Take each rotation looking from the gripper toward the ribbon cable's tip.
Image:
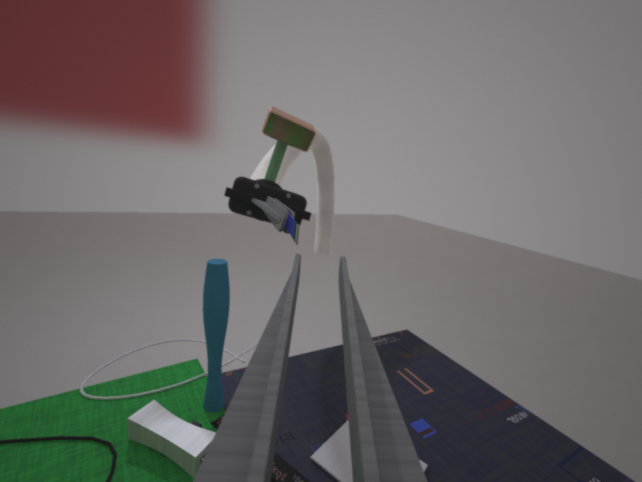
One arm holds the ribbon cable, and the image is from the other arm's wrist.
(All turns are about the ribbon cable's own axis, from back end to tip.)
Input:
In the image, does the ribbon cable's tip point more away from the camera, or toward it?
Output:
toward

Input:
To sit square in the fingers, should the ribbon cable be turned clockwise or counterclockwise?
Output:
counterclockwise

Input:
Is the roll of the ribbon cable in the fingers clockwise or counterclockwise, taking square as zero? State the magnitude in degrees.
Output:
13° clockwise
